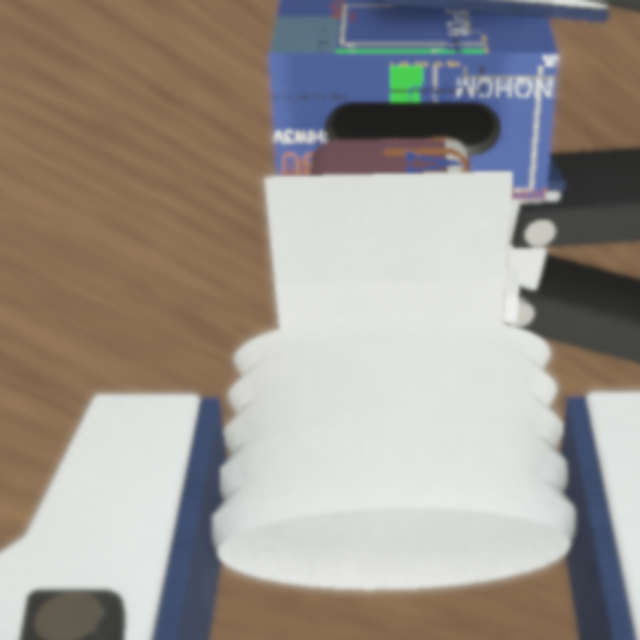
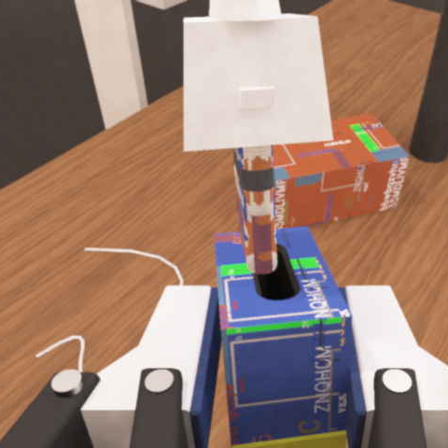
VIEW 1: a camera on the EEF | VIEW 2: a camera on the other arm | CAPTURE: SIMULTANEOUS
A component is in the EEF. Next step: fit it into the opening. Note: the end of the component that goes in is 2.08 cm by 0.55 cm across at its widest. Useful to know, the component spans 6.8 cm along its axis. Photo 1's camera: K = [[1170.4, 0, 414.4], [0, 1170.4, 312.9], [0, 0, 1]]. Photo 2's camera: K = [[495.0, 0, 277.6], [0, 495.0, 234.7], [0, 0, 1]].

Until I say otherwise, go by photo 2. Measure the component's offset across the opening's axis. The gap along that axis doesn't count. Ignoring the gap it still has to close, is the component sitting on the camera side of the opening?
No
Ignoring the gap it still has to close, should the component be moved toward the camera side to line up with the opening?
Yes
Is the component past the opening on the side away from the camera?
Yes
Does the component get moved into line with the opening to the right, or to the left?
right
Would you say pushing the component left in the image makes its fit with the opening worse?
Yes
